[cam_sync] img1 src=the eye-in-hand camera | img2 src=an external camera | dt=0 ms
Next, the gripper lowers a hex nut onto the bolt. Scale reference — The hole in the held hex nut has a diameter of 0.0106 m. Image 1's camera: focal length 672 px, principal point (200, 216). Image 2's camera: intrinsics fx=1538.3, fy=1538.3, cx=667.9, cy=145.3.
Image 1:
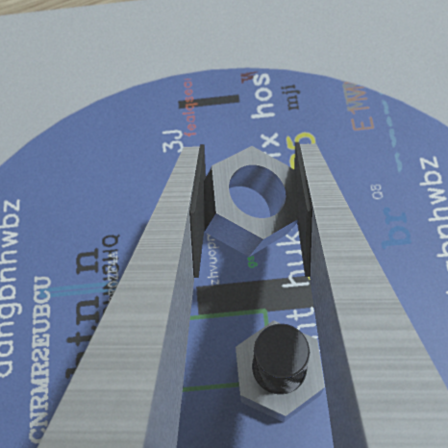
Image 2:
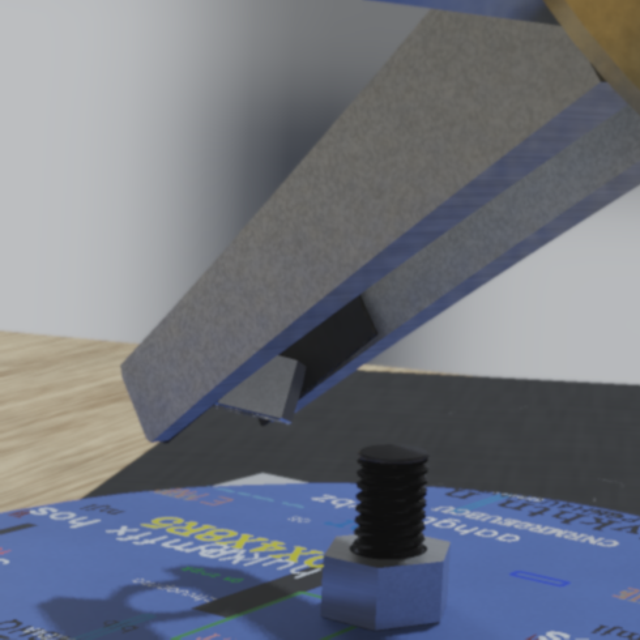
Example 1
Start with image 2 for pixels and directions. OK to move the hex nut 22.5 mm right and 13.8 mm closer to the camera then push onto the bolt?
No. Swing the hex nut's rear end 12° left and 13° closer to the camera, pivoting on its leading end. Then make that move, and slide it straight on.
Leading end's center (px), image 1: (243, 211)
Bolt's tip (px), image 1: (281, 349)
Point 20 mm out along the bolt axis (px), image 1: (286, 316)
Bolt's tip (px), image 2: (393, 451)
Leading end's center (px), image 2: (231, 409)
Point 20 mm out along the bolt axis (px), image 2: (402, 306)
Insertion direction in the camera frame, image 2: [-0.06, 1.00, 0.02]
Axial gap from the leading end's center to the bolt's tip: 2.6 mm
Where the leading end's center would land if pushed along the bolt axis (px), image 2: (230, 428)
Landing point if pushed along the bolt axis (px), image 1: (243, 217)
